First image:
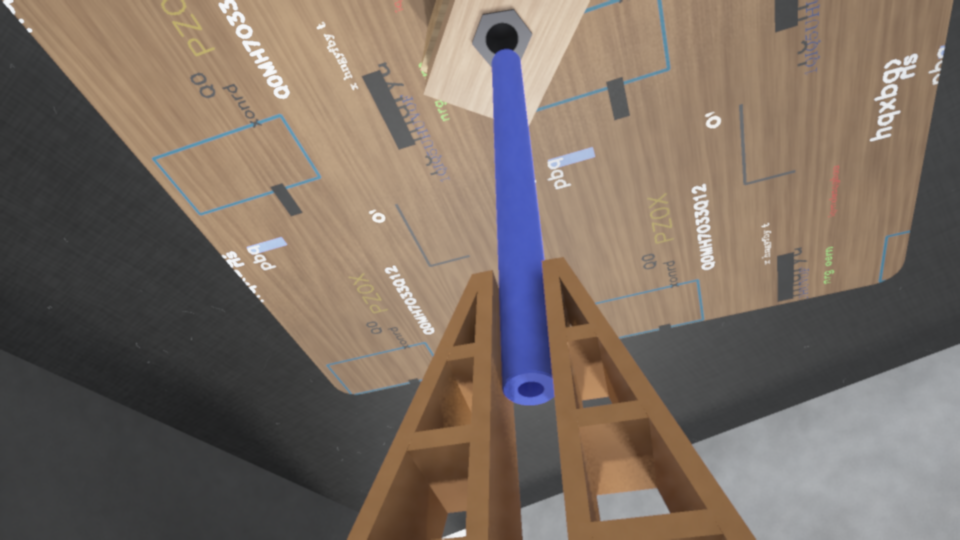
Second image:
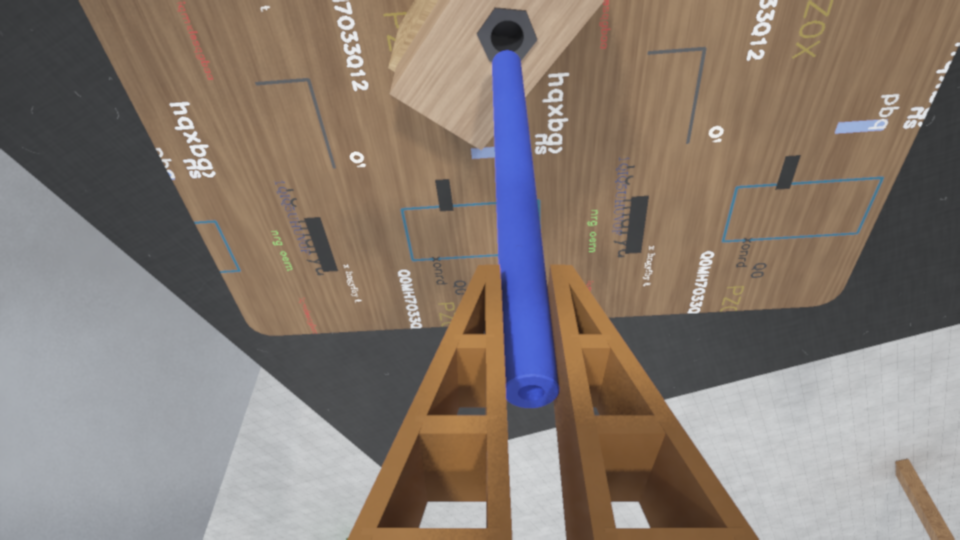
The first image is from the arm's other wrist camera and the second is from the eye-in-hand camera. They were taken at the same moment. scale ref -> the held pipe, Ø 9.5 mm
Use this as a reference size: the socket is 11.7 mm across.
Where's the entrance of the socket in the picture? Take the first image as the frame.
[502, 39]
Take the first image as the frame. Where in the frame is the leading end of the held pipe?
[506, 63]
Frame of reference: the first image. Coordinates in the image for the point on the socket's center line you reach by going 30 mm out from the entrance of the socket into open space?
[504, 77]
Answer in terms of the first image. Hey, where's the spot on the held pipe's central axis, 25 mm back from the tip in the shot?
[508, 100]
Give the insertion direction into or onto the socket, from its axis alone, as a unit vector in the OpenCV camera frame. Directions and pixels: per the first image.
[0.00, -0.68, 0.73]
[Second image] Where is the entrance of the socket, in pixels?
[507, 37]
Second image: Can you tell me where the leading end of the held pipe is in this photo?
[506, 65]
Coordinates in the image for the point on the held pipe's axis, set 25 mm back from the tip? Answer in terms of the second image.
[509, 101]
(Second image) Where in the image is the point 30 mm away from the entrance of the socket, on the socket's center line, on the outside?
[510, 75]
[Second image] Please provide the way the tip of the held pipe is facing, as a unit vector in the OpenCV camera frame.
[0.00, -0.68, 0.73]
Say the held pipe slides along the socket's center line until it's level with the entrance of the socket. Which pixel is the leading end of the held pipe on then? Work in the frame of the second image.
[504, 38]
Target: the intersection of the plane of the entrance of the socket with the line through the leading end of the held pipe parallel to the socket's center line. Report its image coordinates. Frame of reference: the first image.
[504, 37]
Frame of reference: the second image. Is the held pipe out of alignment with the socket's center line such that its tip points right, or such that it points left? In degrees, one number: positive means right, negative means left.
0.0
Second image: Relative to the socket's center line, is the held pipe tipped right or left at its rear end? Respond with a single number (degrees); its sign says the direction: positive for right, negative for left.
0.0
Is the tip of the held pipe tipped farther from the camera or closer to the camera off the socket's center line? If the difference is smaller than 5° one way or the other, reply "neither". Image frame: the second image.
neither
